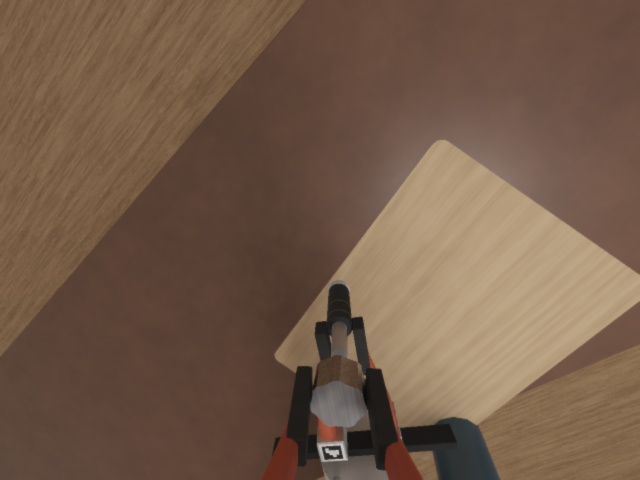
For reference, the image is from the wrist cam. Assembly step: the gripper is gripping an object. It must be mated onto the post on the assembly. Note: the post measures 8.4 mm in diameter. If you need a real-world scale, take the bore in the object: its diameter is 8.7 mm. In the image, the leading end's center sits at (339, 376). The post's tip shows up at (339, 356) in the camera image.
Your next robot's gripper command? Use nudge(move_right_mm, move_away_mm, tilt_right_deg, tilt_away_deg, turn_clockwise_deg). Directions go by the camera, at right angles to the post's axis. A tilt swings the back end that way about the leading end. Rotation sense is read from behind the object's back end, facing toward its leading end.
nudge(0.1, -0.1, 3, 1, 0)

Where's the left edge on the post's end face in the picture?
(330, 356)

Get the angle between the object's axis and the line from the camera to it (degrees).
41.4°

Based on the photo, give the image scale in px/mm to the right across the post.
2.1

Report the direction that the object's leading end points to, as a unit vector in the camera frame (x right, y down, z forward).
[0.11, -0.26, 0.96]

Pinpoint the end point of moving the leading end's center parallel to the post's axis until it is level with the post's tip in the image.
(339, 356)

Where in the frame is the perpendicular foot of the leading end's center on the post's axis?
(339, 376)
